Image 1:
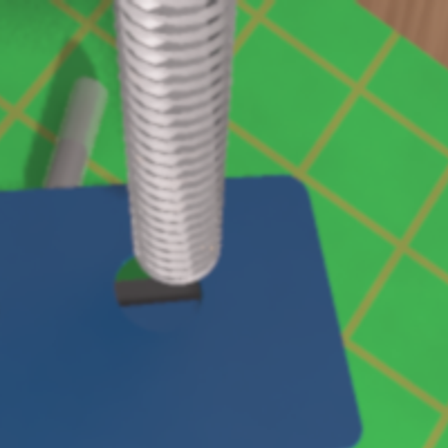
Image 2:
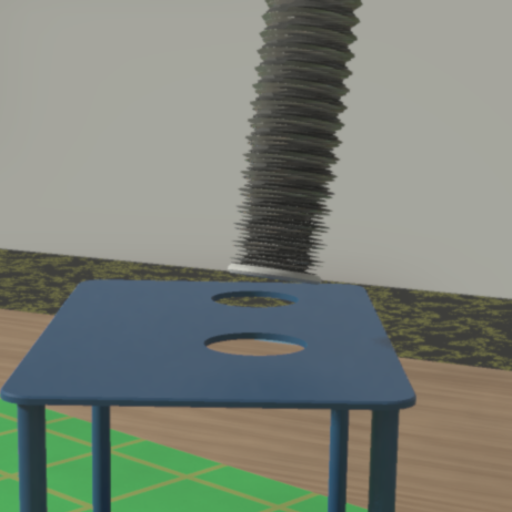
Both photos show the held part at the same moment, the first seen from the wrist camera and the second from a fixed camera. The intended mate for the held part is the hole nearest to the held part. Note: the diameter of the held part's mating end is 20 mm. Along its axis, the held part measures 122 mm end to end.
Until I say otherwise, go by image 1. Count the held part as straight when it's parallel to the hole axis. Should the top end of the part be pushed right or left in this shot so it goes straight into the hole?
Right.
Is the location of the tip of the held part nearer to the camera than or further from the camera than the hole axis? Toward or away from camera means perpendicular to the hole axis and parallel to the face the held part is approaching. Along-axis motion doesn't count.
further
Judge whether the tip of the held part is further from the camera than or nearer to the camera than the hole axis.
further
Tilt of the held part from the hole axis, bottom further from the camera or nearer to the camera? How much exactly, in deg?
1 deg nearer
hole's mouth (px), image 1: (158, 290)
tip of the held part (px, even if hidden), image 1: (177, 247)
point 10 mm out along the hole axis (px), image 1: (166, 271)
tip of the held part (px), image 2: (274, 278)
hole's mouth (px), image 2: (255, 343)
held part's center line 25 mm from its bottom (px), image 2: (291, 156)
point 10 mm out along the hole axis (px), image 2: (256, 296)
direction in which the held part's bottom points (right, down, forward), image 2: [-0.14, 0.99, 0.04]
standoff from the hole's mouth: 14.1 mm
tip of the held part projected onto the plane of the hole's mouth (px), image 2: (272, 346)
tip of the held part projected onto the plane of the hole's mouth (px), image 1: (165, 275)
